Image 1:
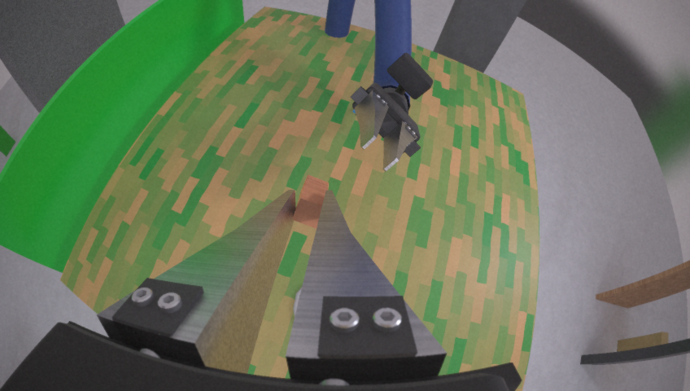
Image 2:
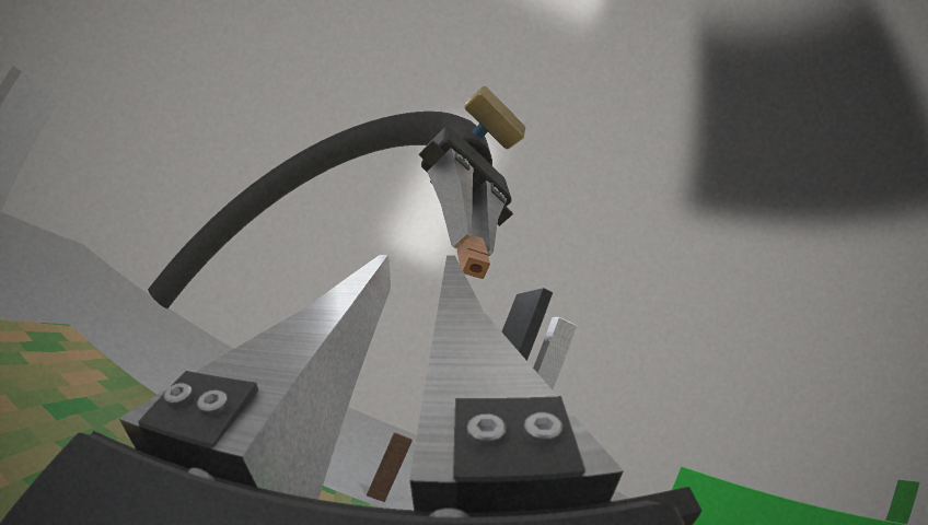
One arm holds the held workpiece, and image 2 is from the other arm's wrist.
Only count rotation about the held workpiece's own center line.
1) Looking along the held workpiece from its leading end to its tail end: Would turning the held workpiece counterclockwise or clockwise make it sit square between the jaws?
Clockwise

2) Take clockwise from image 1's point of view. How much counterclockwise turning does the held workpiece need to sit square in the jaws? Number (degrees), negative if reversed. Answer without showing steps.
23

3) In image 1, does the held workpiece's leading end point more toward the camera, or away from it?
Away

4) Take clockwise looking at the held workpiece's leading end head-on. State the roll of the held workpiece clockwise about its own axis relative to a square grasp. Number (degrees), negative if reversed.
-23

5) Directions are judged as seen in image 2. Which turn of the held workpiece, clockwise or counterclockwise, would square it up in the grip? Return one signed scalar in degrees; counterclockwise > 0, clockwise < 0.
-23
